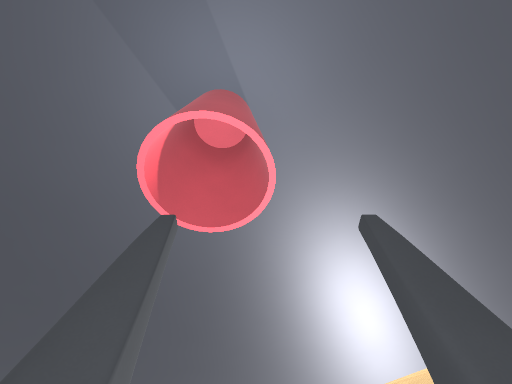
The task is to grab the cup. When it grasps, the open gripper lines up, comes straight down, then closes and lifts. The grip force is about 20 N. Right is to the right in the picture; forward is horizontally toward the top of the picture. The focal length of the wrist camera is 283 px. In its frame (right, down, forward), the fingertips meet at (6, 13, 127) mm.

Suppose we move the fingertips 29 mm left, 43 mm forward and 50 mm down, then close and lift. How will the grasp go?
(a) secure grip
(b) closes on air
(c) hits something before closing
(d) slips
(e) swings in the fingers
d

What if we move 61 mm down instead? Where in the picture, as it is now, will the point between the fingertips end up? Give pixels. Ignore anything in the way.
(262, 162)

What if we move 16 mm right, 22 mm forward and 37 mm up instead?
(333, 239)

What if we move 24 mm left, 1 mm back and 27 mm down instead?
(221, 191)

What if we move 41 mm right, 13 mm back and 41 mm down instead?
(332, 195)

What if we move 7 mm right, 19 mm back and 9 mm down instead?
(279, 239)

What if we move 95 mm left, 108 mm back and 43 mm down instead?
(139, 300)

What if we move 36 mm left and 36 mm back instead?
(197, 277)
